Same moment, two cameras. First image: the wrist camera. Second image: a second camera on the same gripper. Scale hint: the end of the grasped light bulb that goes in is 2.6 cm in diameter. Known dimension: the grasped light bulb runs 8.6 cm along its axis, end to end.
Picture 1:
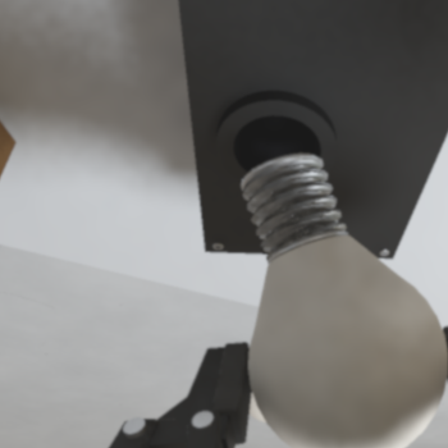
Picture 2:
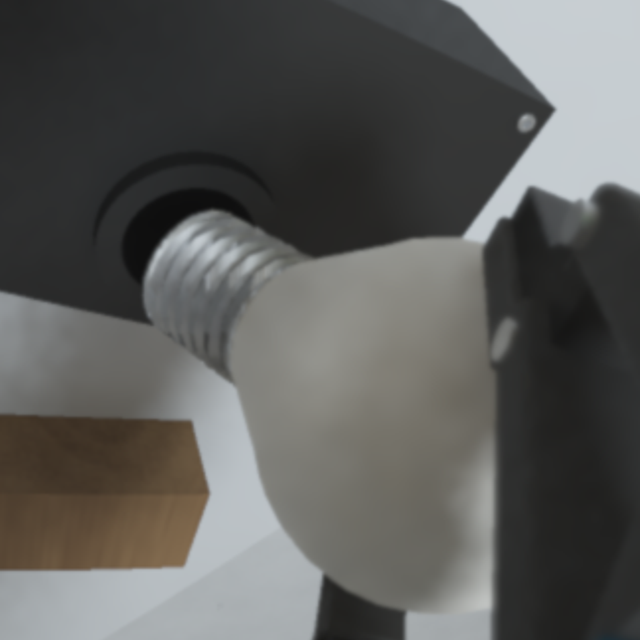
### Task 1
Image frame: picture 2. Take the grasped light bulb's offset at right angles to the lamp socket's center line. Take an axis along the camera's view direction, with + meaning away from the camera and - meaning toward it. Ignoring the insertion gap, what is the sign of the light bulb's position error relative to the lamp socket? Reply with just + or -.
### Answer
-
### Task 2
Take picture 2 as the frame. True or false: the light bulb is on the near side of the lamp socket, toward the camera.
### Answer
True
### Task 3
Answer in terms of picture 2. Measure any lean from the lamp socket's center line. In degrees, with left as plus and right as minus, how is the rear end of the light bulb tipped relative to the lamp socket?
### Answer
-29°
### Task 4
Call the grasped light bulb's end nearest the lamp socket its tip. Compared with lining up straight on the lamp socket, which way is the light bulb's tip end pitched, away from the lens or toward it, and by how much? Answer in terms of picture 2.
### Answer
Away from the lens, 5°
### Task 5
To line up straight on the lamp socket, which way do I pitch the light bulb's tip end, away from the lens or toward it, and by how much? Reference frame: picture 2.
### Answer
Toward the lens, 5°
